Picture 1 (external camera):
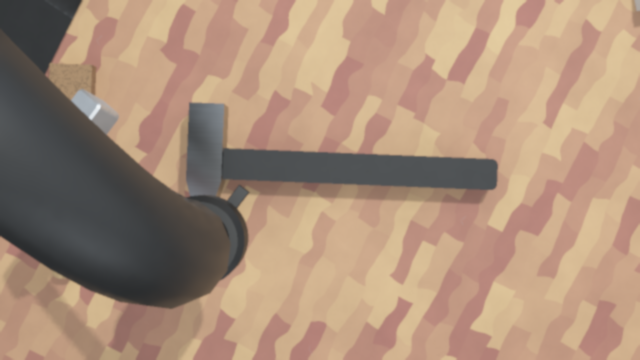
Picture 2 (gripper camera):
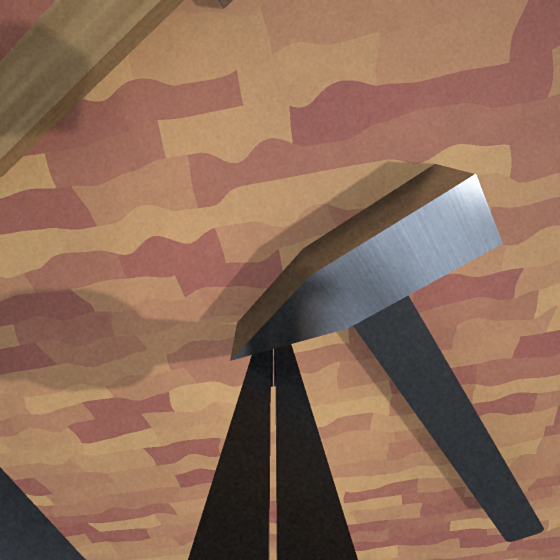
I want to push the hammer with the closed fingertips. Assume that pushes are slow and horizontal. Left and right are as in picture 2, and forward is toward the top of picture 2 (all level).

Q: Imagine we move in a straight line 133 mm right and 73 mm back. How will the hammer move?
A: It slides, and turns counterclockwise by about 15° (seen from above).

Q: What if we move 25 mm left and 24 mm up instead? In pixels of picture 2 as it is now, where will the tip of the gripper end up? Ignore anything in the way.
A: (214, 389)

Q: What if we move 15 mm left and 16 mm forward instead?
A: (241, 326)

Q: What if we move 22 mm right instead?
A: (318, 352)
